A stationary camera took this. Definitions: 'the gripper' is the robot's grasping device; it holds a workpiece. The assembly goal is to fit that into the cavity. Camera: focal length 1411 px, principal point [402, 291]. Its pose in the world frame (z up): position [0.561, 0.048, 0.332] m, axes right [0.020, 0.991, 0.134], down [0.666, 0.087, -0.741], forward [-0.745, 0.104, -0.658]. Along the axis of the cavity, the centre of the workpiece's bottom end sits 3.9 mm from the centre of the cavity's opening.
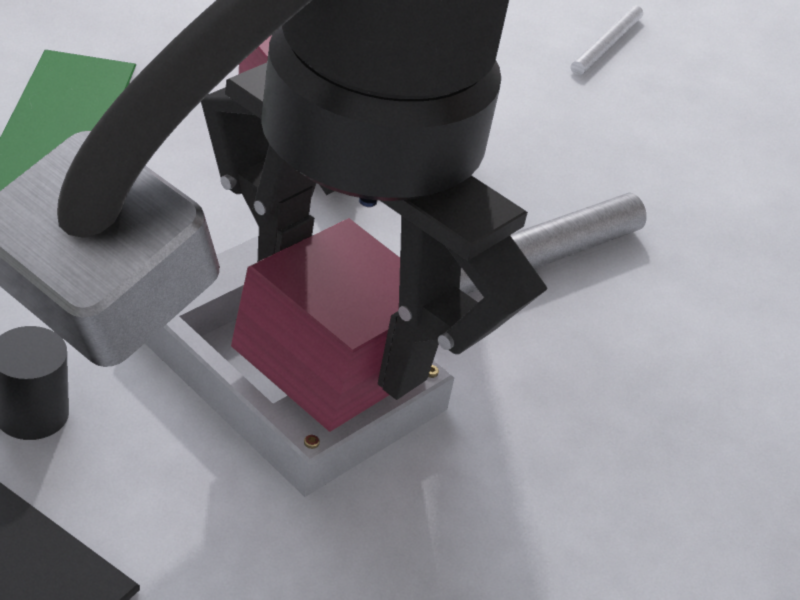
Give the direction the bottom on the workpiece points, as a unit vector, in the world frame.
[0.02, -0.09, -1.00]

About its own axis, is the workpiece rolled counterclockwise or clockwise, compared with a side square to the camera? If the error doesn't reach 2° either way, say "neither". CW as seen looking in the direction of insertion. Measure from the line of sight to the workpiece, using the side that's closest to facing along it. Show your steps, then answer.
Across its bottom, its midline runs from [282, 322] to [377, 401]
Square to the camera, that would run from [263, 343] to [394, 378]
So it's rolled about 34° clockwise
So: Clockwise

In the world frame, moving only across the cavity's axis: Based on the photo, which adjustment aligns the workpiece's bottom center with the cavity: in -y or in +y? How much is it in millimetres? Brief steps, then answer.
Move right ≈ -15.8 mm, along [0.06, 1.00, 0.00]
Move away from the camera ≈ 16.6 mm, along [-1.00, 0.06, 0.00]
y: -15.8 × 1.0 + 16.6 × 0.06 = -14.8 mm
So: 14.8 mm -y

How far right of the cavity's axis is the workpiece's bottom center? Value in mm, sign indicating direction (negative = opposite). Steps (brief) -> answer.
Bottom at [328, 361], cavity at [283, 328]
Gap along the axis ≈ 3.9 mm
Pushed straight in, it lands at [327, 370]
Its miss has a component of 49.3 px right
Scale that way ≈ 3.12 px/mm
Offset = 49.3 / 3.12 = 15.8 mm
So: 15.8

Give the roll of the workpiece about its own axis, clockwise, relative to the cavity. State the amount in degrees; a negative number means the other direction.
-4

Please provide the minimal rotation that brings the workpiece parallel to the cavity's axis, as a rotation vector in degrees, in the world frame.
[5, 1, 0]

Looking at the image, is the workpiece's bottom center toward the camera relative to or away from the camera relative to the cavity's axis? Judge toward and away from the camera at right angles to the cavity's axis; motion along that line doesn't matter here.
Toward

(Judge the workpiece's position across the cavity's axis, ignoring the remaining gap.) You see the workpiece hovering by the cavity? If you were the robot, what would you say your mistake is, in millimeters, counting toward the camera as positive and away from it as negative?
+16.6 mm

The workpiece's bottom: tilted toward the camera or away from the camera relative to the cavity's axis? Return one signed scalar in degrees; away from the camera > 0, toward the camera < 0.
-1

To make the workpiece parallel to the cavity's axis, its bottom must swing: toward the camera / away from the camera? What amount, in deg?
1° away

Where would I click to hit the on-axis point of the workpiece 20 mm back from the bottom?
[341, 314]

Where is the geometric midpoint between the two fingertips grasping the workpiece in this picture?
[339, 334]

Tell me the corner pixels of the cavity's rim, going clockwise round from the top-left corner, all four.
[178, 316], [292, 261], [386, 340], [273, 403]

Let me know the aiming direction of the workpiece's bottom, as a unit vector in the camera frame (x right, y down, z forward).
[-0.23, 0.74, 0.63]

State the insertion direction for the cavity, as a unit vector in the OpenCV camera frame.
[-0.13, 0.74, 0.66]

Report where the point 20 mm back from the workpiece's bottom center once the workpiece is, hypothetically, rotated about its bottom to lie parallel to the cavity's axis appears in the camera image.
[335, 315]
